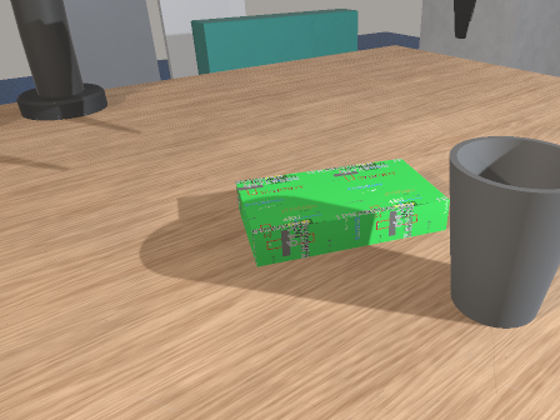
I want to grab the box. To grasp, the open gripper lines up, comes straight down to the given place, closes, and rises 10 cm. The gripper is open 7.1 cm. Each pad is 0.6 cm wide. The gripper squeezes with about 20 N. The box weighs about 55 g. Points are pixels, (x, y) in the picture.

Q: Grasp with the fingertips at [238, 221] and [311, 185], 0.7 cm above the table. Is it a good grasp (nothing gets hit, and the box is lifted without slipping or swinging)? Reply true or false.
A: false
